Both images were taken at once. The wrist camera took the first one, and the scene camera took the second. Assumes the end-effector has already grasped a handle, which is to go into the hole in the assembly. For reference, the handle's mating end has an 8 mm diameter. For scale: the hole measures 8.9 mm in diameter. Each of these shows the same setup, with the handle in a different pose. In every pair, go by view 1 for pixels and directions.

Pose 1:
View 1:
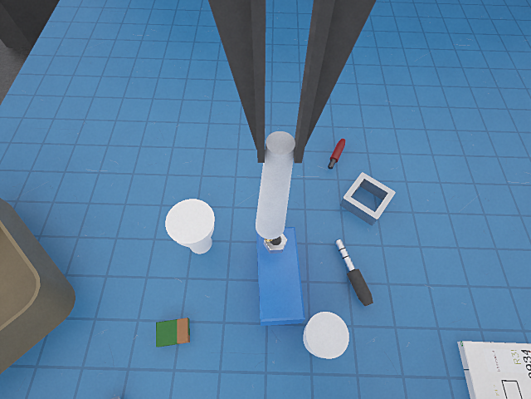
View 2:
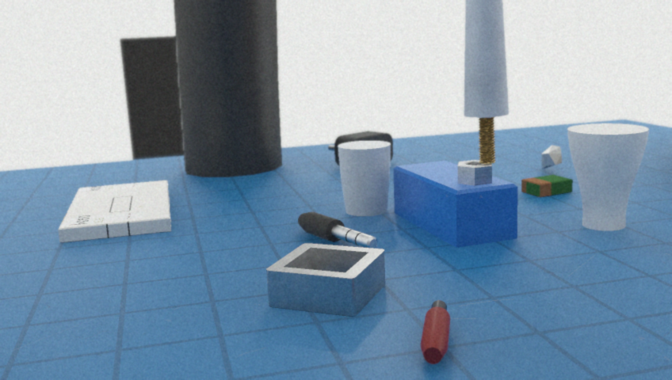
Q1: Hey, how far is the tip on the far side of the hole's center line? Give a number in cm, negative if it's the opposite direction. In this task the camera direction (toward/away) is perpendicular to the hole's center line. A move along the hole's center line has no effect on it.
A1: 0.16
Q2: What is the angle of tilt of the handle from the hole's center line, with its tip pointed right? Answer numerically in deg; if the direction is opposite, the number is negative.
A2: -1
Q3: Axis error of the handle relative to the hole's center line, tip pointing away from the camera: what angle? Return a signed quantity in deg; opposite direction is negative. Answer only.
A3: 0

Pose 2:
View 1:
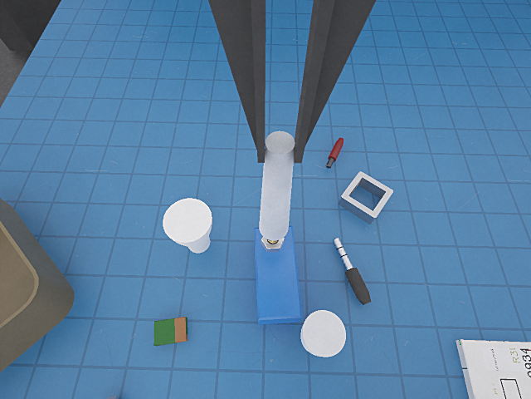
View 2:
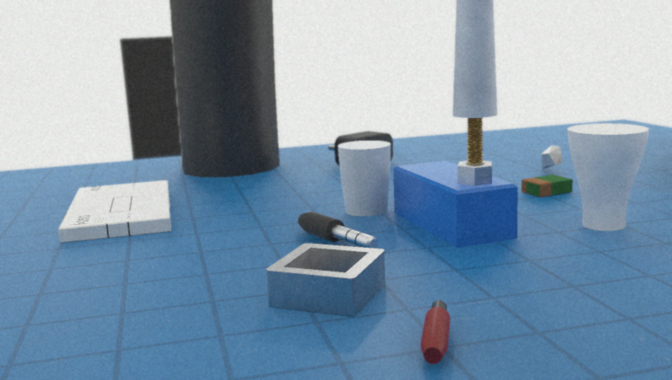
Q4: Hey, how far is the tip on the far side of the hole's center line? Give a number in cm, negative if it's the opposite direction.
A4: 0.00
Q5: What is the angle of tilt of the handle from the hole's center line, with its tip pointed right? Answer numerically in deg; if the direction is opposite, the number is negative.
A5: 0
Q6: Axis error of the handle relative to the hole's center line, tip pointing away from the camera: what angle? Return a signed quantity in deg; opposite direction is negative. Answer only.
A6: 0

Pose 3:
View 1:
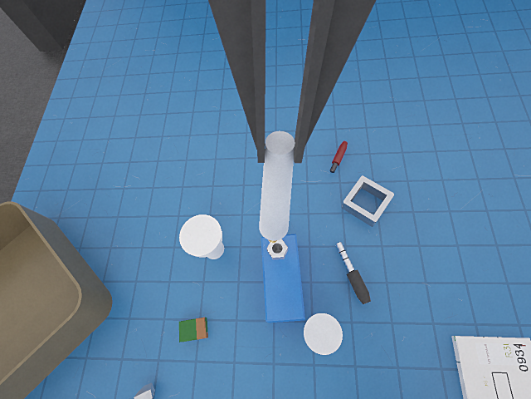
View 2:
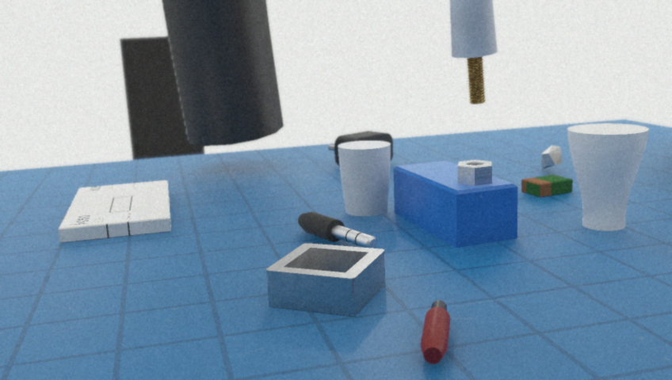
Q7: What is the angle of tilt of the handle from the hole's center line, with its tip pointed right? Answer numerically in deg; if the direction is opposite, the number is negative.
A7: -7
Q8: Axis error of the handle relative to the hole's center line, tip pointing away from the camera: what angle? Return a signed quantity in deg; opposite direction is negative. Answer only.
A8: -3
